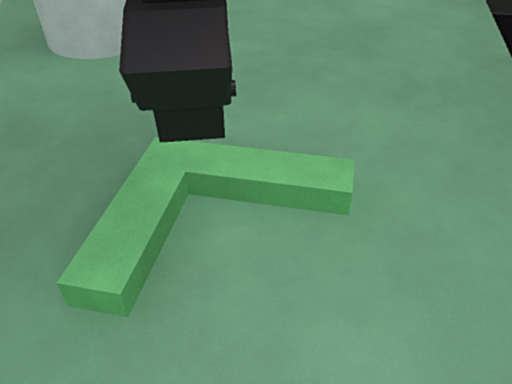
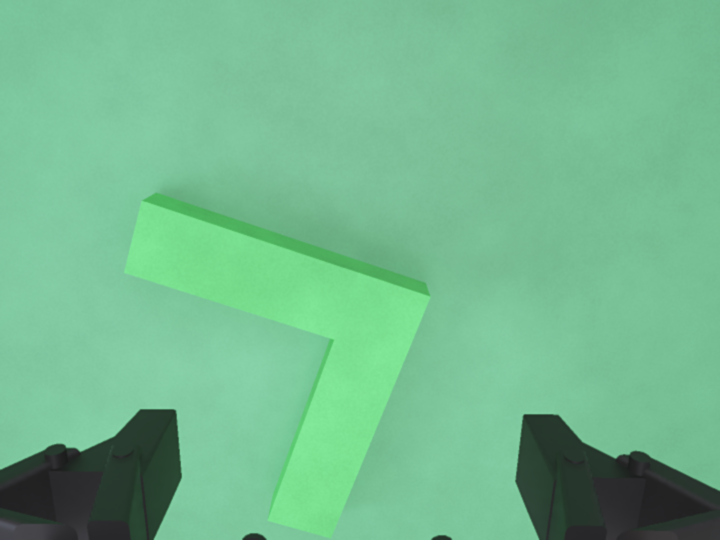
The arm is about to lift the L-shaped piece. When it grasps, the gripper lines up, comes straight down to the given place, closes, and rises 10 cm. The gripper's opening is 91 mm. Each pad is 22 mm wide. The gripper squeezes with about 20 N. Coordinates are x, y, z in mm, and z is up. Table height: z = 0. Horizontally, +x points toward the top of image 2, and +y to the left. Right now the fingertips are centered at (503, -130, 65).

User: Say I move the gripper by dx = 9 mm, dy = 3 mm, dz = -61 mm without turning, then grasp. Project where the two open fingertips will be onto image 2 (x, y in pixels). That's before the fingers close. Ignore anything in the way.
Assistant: (217, 324) and (469, 328)

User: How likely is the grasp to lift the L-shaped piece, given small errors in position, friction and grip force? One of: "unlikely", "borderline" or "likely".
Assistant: borderline
